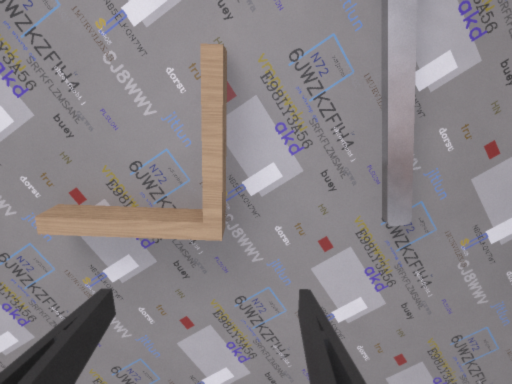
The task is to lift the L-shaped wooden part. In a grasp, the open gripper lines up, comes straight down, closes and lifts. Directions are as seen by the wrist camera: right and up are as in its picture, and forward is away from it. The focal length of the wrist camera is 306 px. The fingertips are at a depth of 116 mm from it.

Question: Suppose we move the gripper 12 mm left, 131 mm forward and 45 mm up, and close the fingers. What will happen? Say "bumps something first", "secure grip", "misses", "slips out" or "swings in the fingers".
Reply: secure grip

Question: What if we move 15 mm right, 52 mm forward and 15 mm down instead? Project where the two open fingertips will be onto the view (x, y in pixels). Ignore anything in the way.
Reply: (186, 295) and (313, 295)

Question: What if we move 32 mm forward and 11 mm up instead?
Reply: (144, 254) and (289, 255)

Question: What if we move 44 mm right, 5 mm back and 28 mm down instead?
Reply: (229, 383) and (422, 383)

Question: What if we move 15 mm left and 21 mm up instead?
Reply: (73, 245) and (258, 246)
